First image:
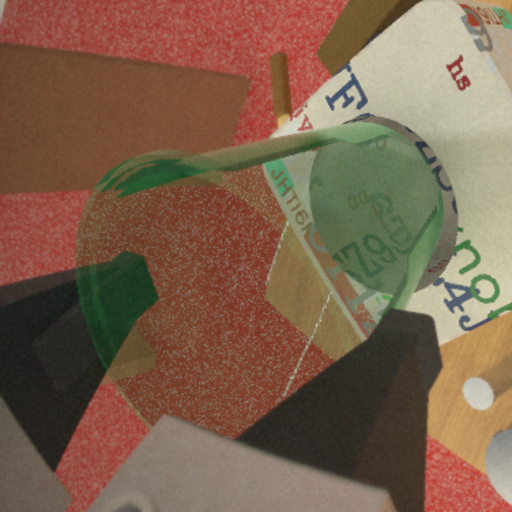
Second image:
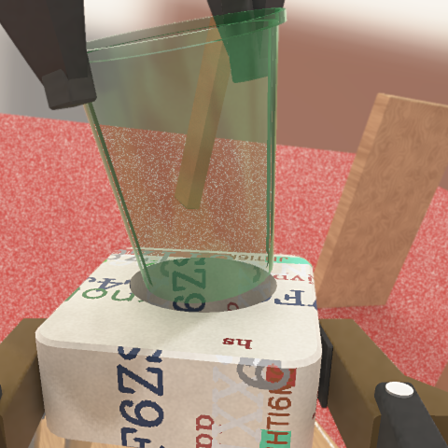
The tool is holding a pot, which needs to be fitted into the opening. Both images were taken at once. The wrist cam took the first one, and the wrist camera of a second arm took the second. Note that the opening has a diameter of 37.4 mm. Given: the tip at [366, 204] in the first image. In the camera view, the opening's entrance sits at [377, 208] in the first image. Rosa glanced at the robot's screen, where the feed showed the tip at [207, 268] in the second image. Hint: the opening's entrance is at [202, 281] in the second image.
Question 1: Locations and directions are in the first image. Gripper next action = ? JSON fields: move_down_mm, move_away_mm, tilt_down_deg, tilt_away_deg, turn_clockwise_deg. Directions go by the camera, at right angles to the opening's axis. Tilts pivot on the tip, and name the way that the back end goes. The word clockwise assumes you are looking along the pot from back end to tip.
{"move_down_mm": 1.7, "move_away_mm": 1.2, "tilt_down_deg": -6, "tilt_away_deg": 10, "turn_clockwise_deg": 0}
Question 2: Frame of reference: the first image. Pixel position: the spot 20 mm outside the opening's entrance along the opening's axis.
[315, 240]
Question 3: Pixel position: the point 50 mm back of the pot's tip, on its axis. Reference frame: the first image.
[216, 329]
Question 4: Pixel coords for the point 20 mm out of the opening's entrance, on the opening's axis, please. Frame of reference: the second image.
[203, 204]
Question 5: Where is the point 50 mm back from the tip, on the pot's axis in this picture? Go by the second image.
[173, 52]
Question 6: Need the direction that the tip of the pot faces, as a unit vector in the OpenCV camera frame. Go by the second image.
[0.17, 0.86, 0.48]
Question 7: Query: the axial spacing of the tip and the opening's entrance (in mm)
4 mm
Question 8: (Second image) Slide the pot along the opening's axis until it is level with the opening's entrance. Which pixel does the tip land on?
[207, 283]
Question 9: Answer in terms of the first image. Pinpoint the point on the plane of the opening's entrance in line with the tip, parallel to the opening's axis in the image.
[378, 199]
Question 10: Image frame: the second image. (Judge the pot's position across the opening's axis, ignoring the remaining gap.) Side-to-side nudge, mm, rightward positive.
-1 mm
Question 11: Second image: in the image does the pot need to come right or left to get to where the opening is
left
